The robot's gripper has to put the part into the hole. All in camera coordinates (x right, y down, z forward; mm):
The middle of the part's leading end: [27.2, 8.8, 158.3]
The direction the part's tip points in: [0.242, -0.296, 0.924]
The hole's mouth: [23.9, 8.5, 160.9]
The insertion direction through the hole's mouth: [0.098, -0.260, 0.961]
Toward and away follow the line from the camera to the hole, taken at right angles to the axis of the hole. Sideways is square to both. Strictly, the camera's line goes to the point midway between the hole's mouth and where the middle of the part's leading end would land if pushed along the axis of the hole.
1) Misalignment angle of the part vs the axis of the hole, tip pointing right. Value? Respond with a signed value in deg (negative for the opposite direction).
9
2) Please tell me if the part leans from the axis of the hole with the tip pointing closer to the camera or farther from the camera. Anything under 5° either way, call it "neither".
neither
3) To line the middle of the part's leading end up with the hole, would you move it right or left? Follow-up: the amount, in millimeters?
Left, 4 mm
